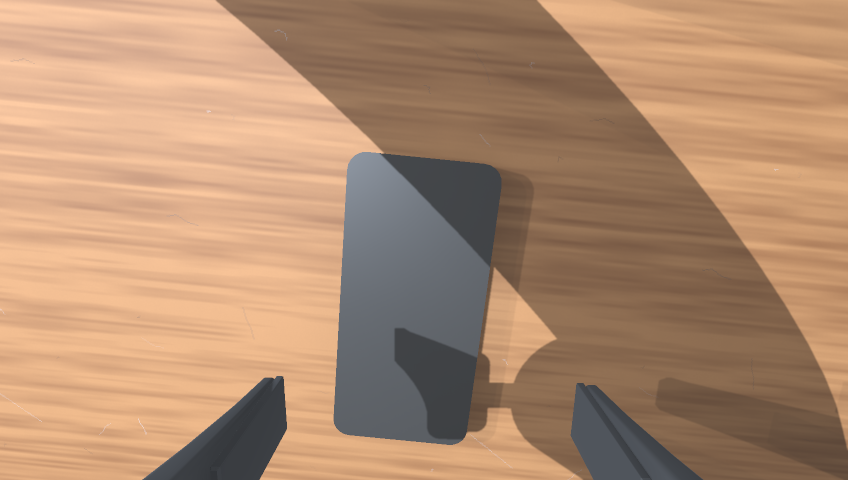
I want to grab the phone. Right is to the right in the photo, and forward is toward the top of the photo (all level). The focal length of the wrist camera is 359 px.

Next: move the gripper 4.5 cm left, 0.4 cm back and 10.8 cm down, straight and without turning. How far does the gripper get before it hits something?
About 8.2 cm

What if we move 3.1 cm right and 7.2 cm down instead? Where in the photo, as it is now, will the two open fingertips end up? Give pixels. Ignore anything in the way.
[407, 307] and [578, 310]

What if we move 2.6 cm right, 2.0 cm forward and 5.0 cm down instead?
[392, 283] and [594, 287]

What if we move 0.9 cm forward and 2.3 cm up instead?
[241, 433] and [616, 442]

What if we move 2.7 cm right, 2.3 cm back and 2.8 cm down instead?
[391, 408] and [611, 413]

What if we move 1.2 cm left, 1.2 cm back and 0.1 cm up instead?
[248, 440] and [528, 447]

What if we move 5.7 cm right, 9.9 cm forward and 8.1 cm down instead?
[463, 95] and [646, 98]

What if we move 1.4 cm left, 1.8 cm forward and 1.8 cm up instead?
[189, 382] and [549, 391]
